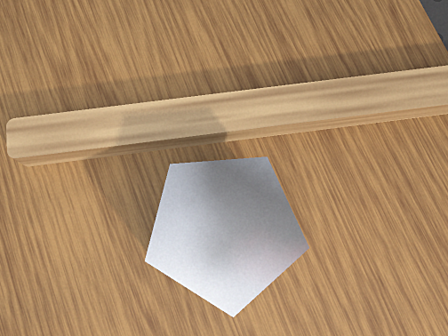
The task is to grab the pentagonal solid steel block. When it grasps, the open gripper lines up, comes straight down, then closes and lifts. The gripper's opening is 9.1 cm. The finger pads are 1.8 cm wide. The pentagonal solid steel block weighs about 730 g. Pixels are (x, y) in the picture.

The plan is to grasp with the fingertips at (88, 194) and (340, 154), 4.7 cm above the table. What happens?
The fingers miss it, and close on air.
